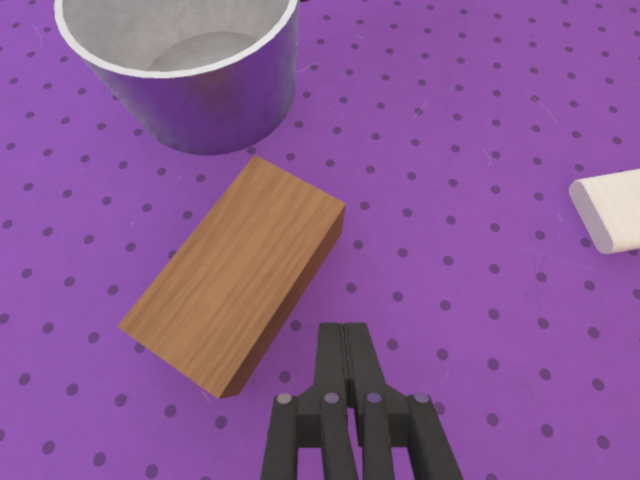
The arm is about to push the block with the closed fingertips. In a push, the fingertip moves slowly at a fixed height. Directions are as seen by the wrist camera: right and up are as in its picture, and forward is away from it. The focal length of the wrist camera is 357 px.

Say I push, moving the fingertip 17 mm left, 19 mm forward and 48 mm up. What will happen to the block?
It slides, and turns counterclockwise by about 25° (seen from above).
